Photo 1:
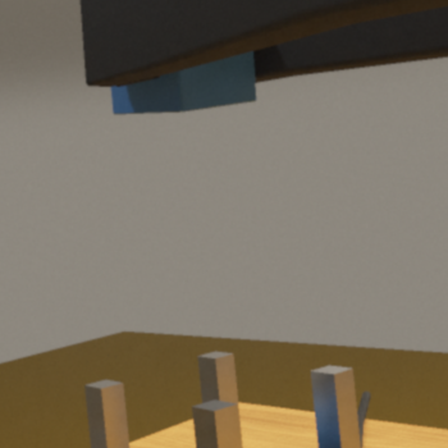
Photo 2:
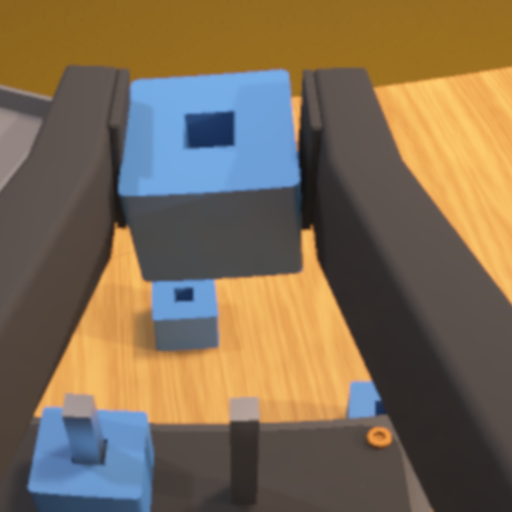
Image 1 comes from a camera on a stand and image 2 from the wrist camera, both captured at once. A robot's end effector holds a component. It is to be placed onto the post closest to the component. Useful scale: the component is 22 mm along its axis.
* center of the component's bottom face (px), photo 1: [183, 108]
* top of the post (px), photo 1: [215, 354]
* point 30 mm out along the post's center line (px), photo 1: [203, 235]
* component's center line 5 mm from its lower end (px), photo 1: [182, 87]
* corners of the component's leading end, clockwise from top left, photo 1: [111, 114], [185, 104], [258, 101], [181, 112]
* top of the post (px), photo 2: [244, 408]
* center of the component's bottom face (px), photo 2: [221, 220]
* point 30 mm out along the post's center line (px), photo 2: [244, 327]
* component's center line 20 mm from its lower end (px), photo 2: [210, 138]
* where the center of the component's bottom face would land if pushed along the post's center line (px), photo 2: [226, 414]
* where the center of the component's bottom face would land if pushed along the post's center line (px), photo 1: [209, 358]

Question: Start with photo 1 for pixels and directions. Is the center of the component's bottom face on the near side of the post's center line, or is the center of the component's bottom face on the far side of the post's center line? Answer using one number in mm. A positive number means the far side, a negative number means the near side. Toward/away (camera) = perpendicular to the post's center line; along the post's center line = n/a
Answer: -3.6

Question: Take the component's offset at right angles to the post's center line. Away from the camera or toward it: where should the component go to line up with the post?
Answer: Away from it

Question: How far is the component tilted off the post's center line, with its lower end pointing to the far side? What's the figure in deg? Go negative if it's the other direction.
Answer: 7

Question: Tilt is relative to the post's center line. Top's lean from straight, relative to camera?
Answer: 7° toward the camera.

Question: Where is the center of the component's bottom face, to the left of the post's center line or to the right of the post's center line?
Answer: left

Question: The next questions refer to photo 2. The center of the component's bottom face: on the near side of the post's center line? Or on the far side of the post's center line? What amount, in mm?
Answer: near side, 1.5 mm
